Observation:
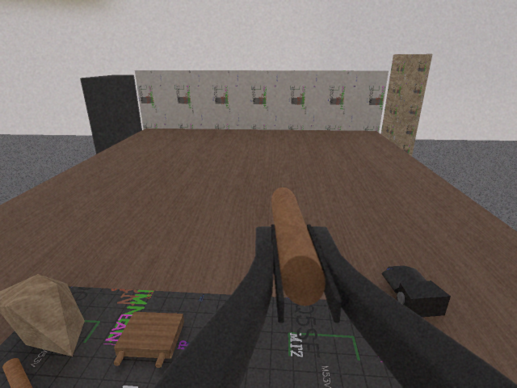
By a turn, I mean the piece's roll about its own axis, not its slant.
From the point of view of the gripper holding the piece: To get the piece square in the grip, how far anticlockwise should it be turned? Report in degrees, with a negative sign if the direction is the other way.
-15

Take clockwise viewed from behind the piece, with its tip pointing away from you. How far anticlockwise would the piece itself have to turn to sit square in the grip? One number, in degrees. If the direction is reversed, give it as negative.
-15

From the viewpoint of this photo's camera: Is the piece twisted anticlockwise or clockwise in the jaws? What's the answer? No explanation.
anticlockwise

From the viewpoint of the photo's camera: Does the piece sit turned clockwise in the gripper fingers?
no
